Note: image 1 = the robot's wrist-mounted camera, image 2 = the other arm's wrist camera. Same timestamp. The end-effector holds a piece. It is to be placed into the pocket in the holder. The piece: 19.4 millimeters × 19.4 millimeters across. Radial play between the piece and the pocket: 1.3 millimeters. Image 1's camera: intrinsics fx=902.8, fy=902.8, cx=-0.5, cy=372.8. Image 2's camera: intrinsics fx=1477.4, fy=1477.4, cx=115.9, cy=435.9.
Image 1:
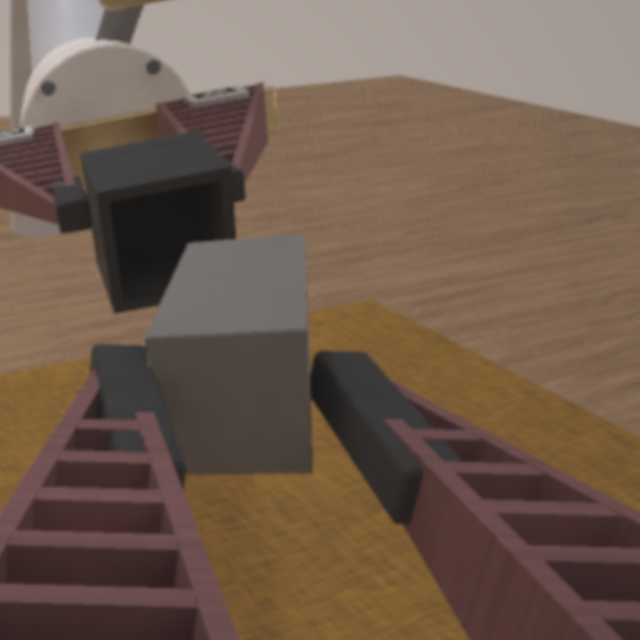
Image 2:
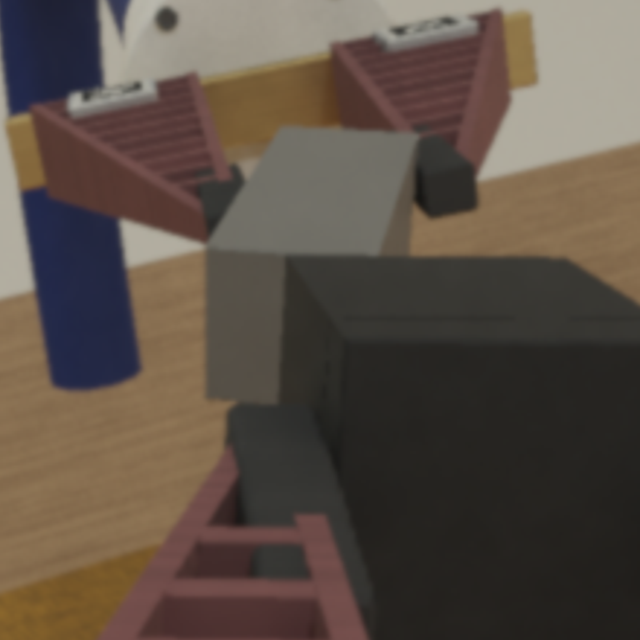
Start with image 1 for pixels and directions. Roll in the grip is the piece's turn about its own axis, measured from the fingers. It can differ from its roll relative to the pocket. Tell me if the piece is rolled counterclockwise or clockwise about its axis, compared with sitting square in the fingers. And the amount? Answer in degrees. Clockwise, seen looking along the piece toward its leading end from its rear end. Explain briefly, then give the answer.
Across its leading end, its midline runs from (193, 295) to (306, 288)
Square in the fingers, that would run from (193, 286) to (306, 298)
So it's rolled about 11° counterclockwise
=> counterclockwise, 11 degrees

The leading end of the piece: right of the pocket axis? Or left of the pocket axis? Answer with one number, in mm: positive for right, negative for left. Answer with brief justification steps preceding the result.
Leading end at (248, 292), pocket at (170, 243)
Gap along the axis ≈ 27.0 mm
Pushed straight in, it lands at (213, 240)
Its miss has a component of 42.6 px right
Scale that way ≈ 4.91 px/mm
Offset = 42.6 / 4.91 = 8.7 mm
=> 8.7

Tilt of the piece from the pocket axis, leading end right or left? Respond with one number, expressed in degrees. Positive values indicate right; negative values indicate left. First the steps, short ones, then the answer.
Leading end at (248, 292)
50 mm back along its center line: (229, 401)
If it were straight, that would be at (354, 445)
The difference has a component of 123.6 px left
At about 7.8 px/mm, that's 123.6 / 7.8 = 15.8 mm
Its rear end leans asin(15.8 / 50) = 18° that way, so its leading end points right
=> 18

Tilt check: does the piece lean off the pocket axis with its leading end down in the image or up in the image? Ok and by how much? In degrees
down, 6 degrees
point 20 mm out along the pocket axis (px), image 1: (191, 280)
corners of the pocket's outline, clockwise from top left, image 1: (109, 201), (220, 180), (228, 282), (123, 302)
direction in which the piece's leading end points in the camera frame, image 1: [0.29, -0.36, 0.89]
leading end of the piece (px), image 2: (287, 332)
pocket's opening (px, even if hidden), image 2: (414, 390)
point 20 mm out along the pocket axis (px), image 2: (374, 338)
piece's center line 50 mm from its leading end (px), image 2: (344, 198)
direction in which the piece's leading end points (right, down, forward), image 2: [-0.26, 0.45, -0.85]
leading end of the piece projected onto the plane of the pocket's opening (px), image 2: (326, 401)
